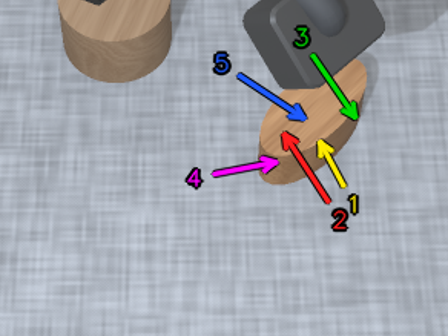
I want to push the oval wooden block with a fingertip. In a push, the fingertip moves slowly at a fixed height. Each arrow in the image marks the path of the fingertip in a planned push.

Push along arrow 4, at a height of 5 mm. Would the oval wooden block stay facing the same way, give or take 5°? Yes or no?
No

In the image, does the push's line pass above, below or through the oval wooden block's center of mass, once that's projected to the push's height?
Below it

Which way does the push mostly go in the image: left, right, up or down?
right

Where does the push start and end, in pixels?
From [214, 174] to [275, 162]
